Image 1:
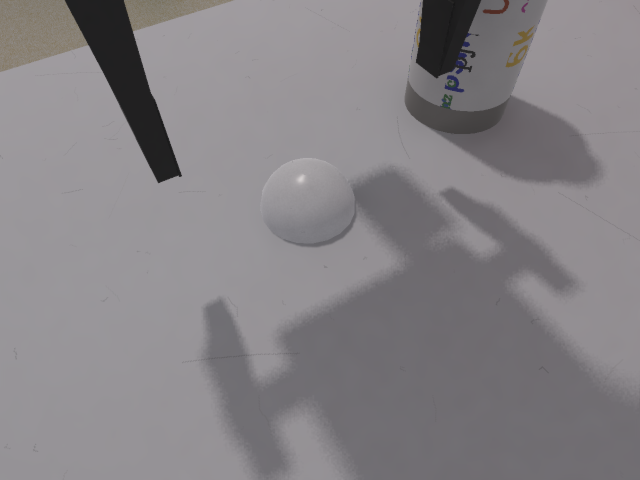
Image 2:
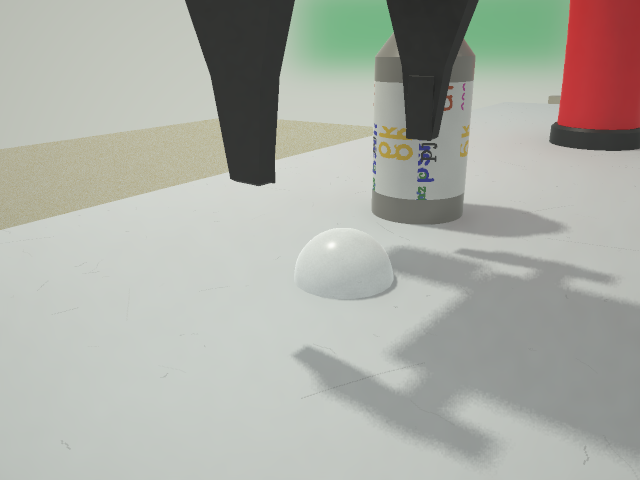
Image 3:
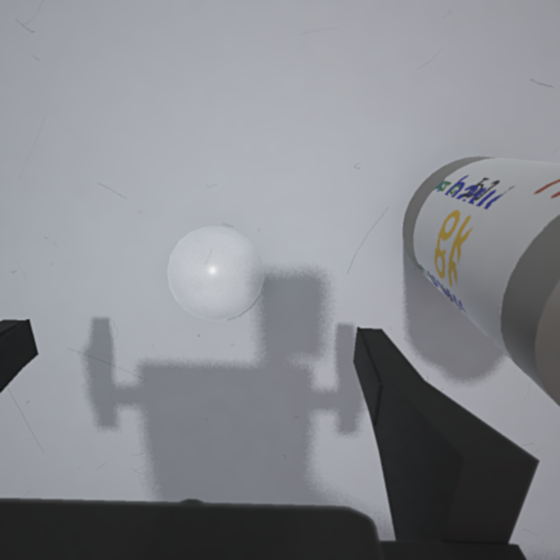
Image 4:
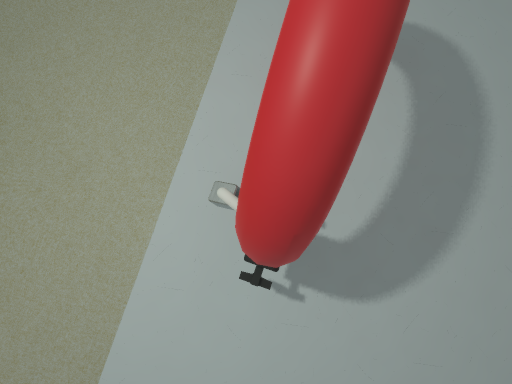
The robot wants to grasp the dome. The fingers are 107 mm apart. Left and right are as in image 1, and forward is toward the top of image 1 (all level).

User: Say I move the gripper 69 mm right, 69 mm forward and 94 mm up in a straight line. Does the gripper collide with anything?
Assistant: Yes
